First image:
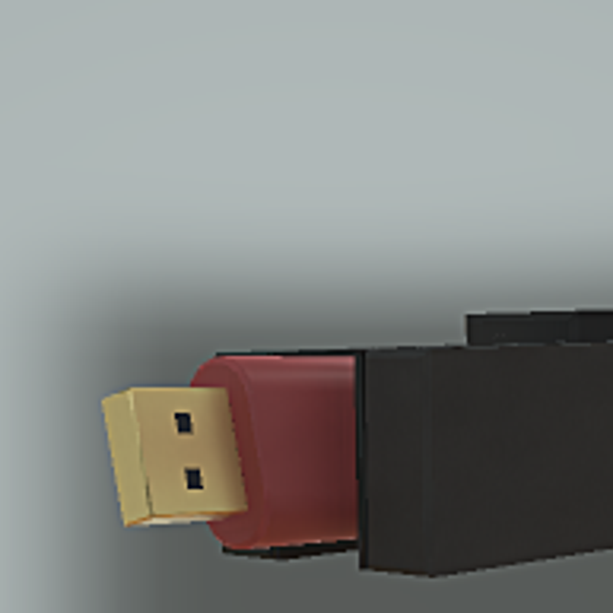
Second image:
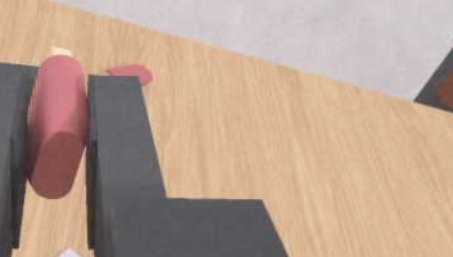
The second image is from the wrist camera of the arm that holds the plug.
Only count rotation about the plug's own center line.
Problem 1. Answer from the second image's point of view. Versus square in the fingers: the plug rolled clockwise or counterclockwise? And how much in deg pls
14° clockwise
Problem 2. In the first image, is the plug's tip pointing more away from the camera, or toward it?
Toward
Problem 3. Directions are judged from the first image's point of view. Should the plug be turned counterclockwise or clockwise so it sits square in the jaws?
Clockwise
